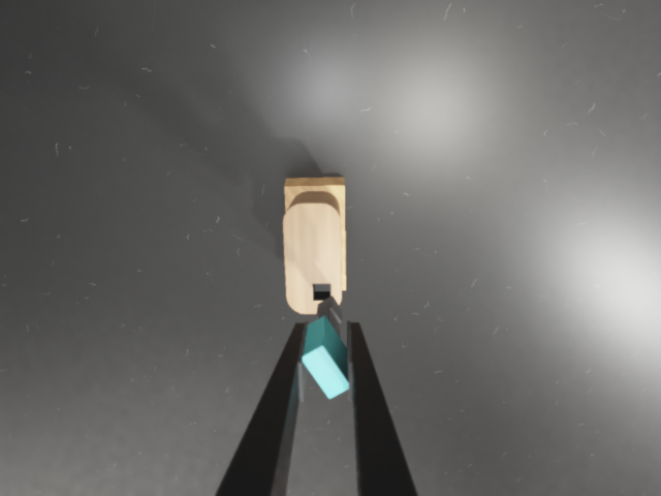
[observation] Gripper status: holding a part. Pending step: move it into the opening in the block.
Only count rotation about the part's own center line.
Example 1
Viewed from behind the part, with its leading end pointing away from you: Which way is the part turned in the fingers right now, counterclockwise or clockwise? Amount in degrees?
Counterclockwise, 30.8°

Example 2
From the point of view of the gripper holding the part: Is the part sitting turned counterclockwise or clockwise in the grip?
Counterclockwise
